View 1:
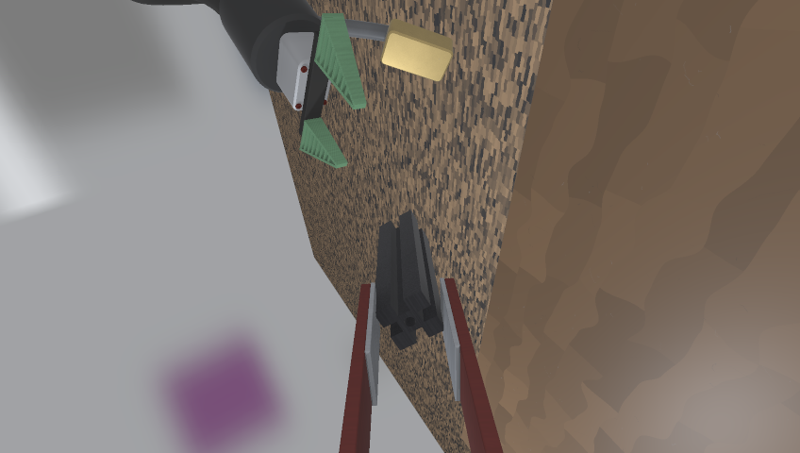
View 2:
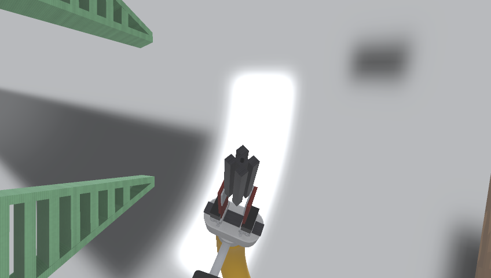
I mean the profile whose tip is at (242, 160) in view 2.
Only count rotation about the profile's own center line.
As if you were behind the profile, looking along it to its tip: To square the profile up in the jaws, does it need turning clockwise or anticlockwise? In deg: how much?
clockwise, 26 deg

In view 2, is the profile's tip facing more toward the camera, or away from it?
toward
